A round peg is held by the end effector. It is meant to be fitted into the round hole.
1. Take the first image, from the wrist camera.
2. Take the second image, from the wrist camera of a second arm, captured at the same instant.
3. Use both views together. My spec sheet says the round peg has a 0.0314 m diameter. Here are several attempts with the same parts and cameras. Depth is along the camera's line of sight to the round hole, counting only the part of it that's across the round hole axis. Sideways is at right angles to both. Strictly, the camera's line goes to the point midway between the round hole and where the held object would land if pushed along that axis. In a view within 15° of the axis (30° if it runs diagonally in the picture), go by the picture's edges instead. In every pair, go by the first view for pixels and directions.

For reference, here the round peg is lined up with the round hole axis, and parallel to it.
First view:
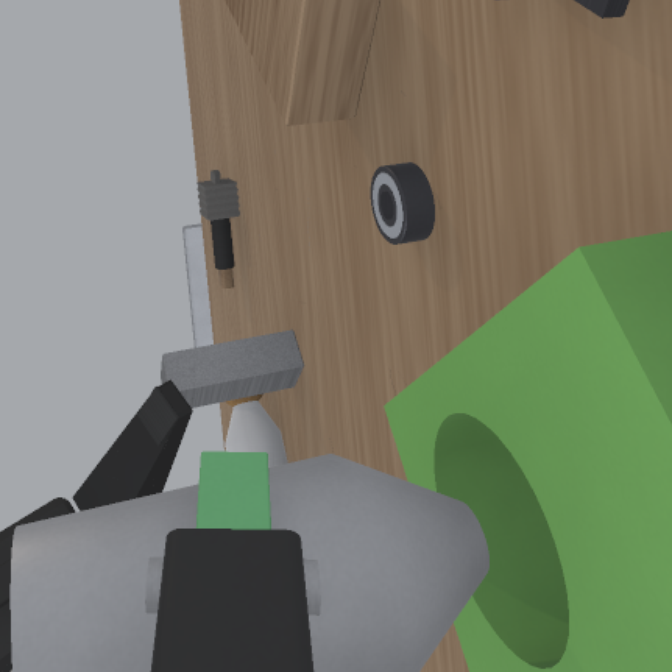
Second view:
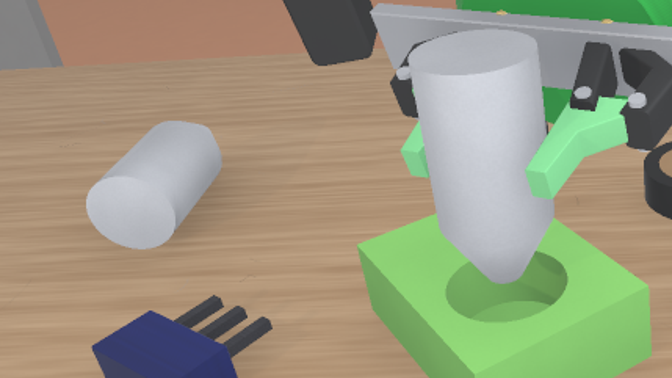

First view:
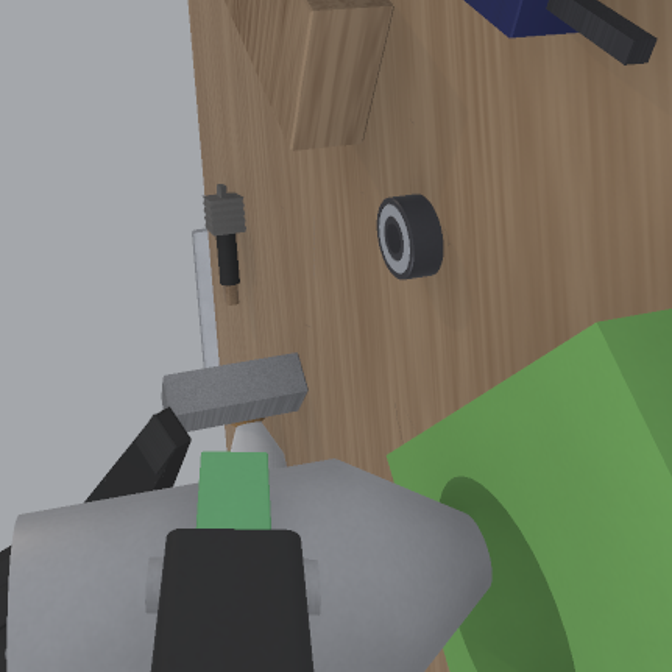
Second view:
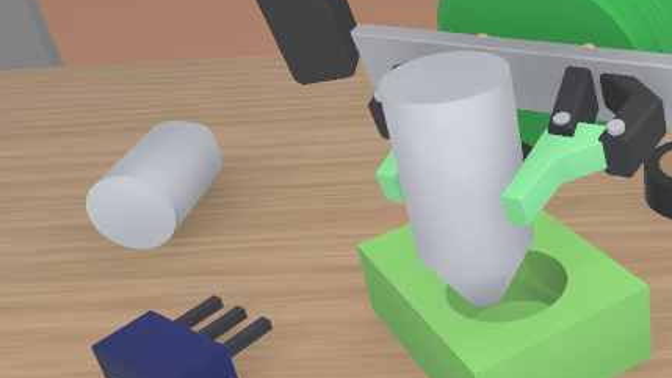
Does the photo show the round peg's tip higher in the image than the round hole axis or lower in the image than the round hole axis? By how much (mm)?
higher, 7.4 mm
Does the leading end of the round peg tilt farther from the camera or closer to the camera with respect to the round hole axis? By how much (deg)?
closer, 0.4 degrees
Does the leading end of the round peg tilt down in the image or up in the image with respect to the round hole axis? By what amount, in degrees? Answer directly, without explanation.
down, 1.5 degrees
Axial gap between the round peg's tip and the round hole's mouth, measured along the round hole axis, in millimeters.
0.3 mm

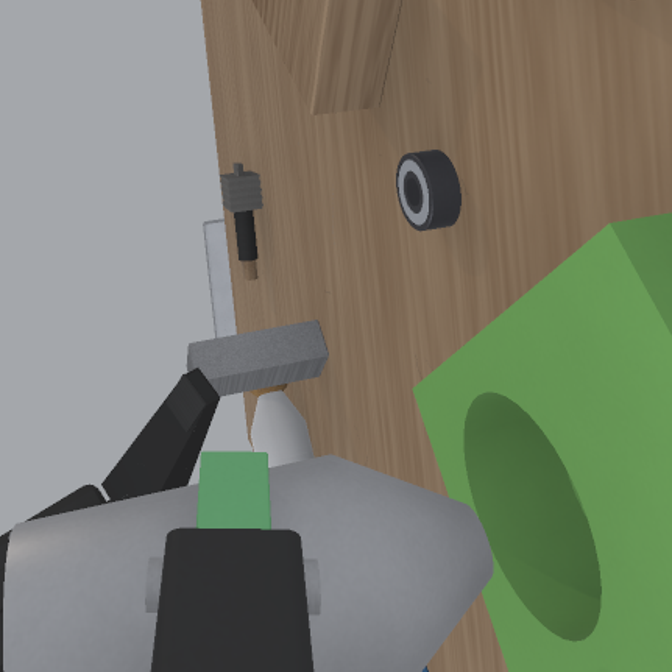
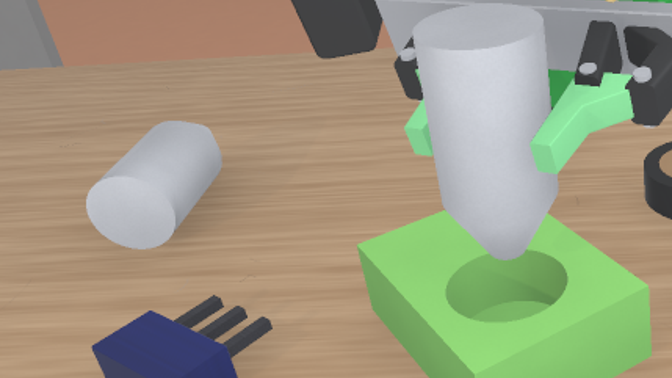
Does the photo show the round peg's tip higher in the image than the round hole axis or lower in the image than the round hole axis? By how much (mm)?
lower, 2.5 mm
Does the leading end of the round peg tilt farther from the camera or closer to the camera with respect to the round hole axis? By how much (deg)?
closer, 1.8 degrees
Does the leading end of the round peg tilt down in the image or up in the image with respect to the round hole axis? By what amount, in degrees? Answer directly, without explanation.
down, 0.5 degrees
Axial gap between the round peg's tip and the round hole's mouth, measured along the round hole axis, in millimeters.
9.9 mm

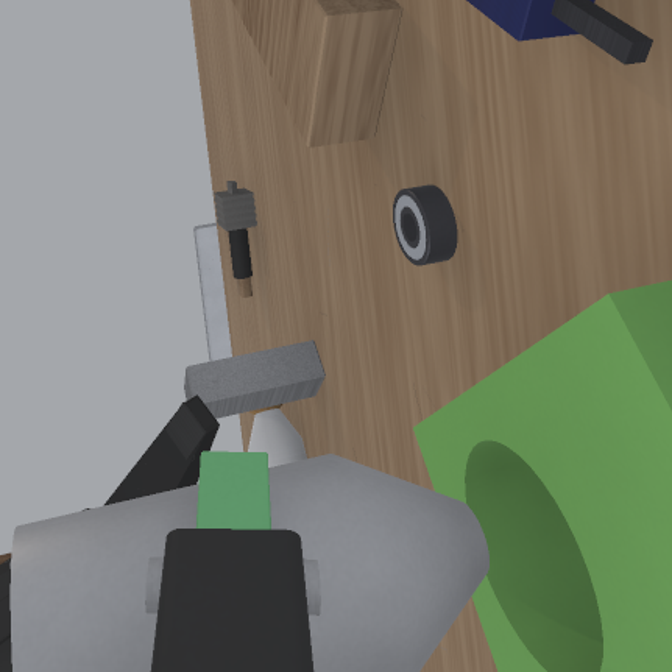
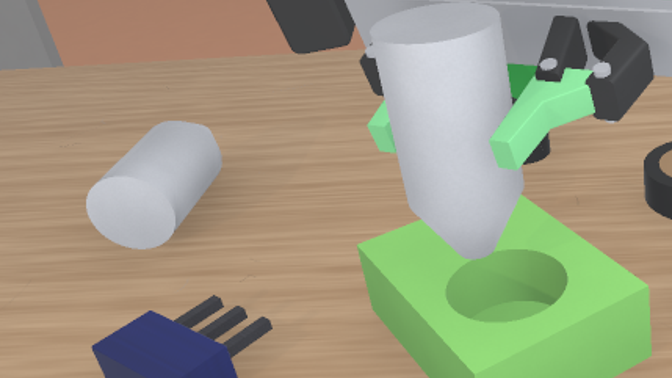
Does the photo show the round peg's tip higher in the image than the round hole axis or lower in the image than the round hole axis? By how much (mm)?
higher, 4.3 mm
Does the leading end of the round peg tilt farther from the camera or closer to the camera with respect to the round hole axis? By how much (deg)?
farther, 1.1 degrees
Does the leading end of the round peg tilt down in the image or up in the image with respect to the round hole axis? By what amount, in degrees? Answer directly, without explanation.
down, 0.6 degrees
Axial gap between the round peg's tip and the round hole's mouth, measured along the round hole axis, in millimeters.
10.5 mm

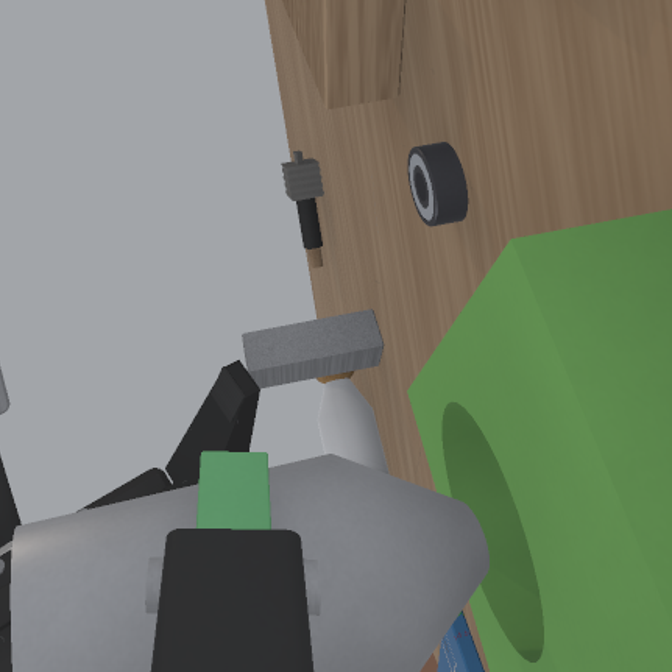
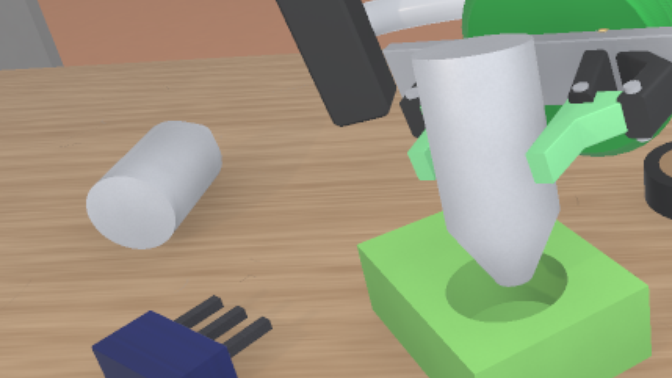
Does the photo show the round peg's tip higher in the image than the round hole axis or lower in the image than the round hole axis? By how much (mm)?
lower, 1.5 mm
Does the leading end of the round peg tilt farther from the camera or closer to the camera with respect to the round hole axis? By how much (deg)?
farther, 10.6 degrees
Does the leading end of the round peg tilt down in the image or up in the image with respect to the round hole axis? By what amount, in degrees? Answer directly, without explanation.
up, 2.6 degrees
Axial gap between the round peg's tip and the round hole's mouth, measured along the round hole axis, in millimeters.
2.4 mm

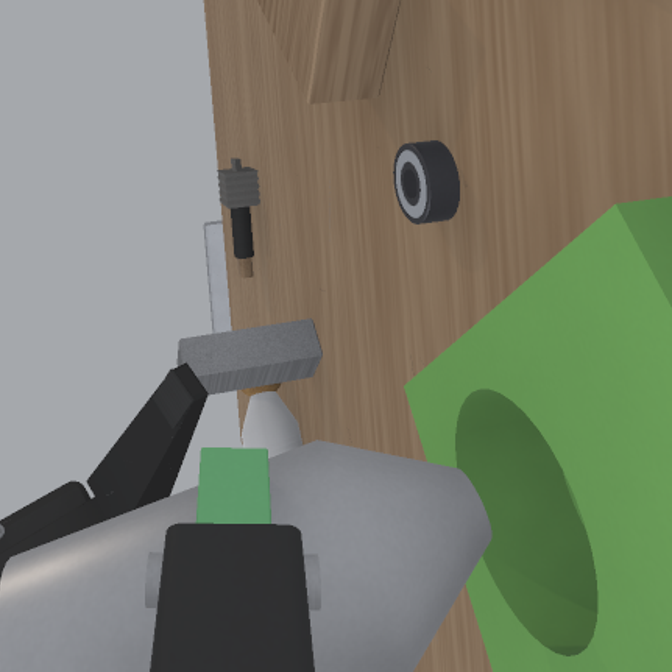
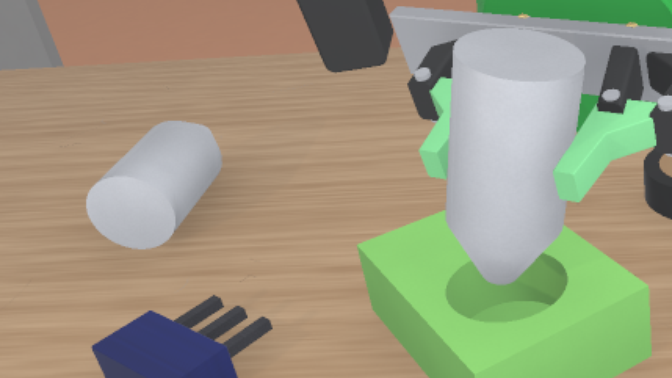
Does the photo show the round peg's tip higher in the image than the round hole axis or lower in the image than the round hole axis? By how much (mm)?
higher, 2.3 mm
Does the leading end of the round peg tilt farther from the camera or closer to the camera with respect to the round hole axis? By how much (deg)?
closer, 8.1 degrees
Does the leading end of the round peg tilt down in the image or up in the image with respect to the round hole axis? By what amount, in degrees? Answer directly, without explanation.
up, 8.2 degrees
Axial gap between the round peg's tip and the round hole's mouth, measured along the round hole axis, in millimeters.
5.5 mm
